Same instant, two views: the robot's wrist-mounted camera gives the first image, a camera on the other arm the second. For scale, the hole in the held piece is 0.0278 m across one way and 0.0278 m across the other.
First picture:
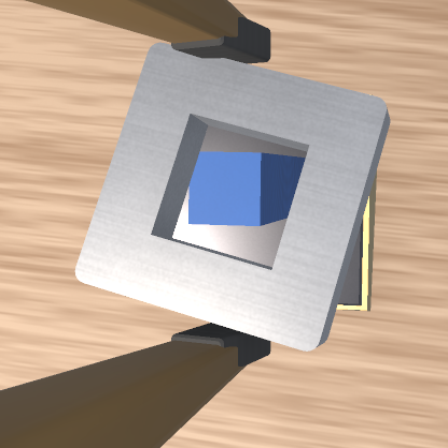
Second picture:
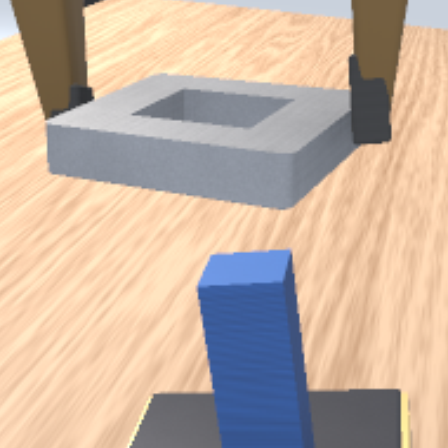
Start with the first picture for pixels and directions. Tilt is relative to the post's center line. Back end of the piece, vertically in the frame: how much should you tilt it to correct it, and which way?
9°, down
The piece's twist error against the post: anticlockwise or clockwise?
The twist error is clockwise.
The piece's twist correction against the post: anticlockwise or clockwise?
The twist correction is anticlockwise.
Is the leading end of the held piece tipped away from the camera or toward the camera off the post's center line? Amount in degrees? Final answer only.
away, 1°
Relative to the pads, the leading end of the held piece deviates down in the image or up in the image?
down
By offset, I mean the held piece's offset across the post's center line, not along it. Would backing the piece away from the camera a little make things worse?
No
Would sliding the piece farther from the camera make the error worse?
No
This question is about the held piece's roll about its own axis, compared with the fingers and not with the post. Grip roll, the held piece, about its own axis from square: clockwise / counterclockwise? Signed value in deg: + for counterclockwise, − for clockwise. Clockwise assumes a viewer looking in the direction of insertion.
-15
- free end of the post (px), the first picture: [224, 188]
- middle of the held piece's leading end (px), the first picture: [245, 196]
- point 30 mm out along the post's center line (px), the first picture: [182, 191]
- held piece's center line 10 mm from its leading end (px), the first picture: [231, 190]
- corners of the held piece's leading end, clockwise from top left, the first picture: [172, 57], [393, 113], [325, 348], [99, 279]
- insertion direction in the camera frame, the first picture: [0.10, -0.03, 0.99]
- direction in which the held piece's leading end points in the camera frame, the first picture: [0.09, 0.13, 0.99]
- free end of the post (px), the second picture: [245, 267]
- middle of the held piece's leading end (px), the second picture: [212, 155]
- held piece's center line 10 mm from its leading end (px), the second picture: [213, 112]
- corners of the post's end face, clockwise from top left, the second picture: [211, 254], [291, 249], [282, 281], [196, 286]
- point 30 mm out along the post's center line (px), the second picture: [229, 154]
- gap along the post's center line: 35.0 mm
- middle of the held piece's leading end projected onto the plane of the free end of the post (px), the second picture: [232, 295]
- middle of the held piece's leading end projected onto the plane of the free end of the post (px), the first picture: [282, 191]
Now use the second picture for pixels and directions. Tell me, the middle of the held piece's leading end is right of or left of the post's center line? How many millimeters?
left, 3.9 mm
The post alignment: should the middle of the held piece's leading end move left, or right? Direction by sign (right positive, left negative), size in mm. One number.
3.9
